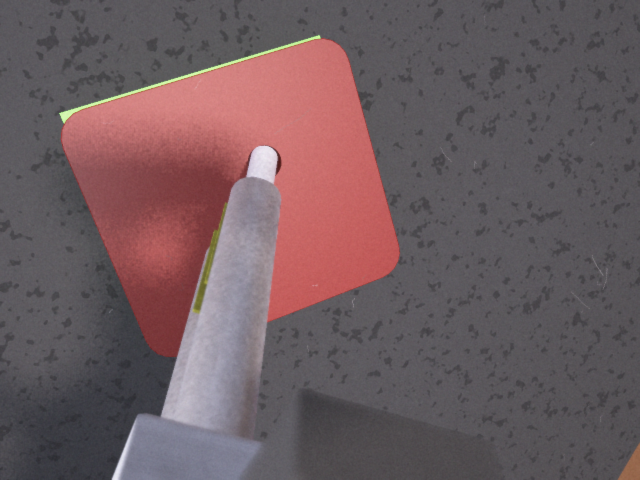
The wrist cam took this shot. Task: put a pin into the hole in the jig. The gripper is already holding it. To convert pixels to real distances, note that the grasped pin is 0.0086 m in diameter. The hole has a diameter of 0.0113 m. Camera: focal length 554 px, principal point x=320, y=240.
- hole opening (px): x=264, y=162
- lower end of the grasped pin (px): x=264, y=157
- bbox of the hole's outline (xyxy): [247, 145, 281, 179]
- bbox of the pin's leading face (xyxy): [251, 145, 277, 169]
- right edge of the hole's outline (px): x=281, y=162

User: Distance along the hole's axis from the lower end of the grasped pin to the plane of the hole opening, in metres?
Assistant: Unclear when looking along the axis: about 0.000 to 0.016 m. A side view would settle it.
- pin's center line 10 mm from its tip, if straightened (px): x=269, y=159
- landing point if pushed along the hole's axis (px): x=263, y=157
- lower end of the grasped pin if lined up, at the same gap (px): x=265, y=163

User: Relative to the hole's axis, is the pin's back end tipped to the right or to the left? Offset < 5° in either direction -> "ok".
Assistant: left

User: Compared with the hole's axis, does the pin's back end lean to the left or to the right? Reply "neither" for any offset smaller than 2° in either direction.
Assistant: left

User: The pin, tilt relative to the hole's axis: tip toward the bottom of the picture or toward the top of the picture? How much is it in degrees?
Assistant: 25° up

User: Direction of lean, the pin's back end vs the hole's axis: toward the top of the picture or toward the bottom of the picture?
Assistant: down

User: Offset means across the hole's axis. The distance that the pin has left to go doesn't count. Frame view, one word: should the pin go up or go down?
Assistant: down

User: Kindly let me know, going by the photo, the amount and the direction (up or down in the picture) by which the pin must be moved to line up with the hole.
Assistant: Down, 2 mm
